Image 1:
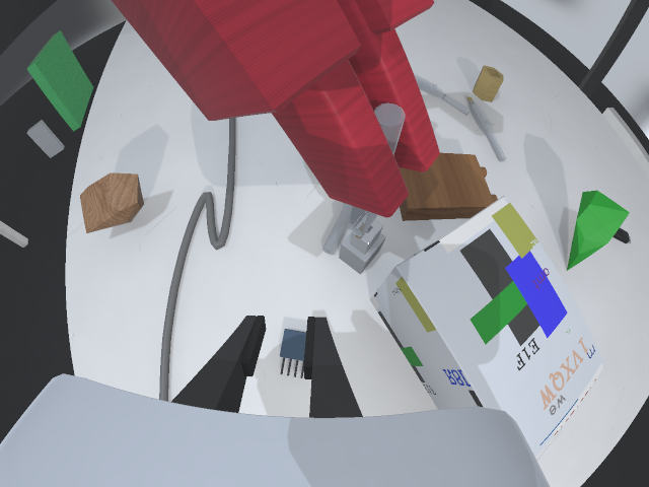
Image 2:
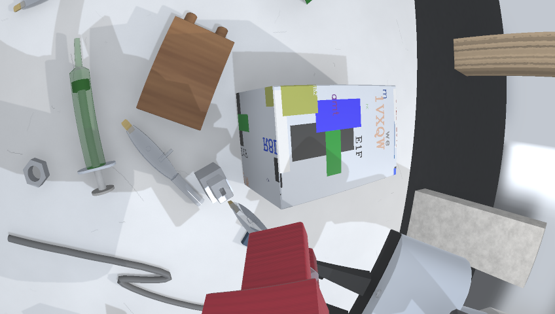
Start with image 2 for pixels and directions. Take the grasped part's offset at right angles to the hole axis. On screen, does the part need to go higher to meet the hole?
Yes
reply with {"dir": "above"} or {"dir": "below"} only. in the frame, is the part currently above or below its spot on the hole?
{"dir": "below"}
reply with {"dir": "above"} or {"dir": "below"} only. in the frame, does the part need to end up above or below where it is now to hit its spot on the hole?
{"dir": "above"}
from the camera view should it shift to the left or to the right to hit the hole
to the left
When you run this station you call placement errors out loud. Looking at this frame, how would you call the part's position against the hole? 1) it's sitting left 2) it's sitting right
2
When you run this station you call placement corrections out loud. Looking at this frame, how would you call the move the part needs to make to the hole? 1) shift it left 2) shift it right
1
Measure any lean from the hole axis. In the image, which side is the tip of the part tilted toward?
Left
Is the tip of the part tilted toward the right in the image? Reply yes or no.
no
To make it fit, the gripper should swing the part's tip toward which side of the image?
Right
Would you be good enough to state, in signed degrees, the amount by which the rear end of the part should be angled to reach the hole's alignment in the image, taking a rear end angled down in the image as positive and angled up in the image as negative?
-5°
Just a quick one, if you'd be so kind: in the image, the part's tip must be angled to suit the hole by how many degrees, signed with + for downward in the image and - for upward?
+5°
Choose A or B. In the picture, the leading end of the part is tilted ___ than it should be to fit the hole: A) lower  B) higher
B
